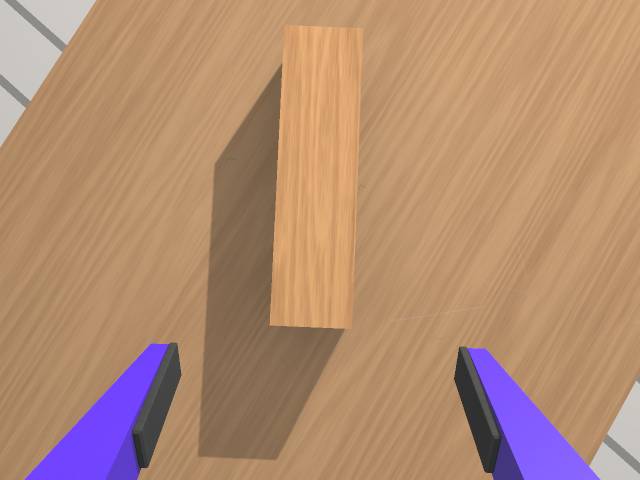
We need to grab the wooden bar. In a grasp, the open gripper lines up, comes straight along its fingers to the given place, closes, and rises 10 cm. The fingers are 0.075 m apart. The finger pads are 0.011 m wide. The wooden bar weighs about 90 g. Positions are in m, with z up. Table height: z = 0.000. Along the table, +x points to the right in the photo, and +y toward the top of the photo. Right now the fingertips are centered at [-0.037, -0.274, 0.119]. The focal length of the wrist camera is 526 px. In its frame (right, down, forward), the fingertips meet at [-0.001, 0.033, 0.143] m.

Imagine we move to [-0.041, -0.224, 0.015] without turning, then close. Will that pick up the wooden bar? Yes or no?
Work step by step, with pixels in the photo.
Open fingertips: [232, 216] and [390, 218]
Their height above the table: 0.015 m
Way in: clear.
The fingers overlap it by 0.021 m from their tips.
Width at the pads: 0.036 m
Once gripped, the pads press on it head-on.
Weight: about 90 g
Center of mass: [317, 180]
The pads can hold that.
Answer: Yes
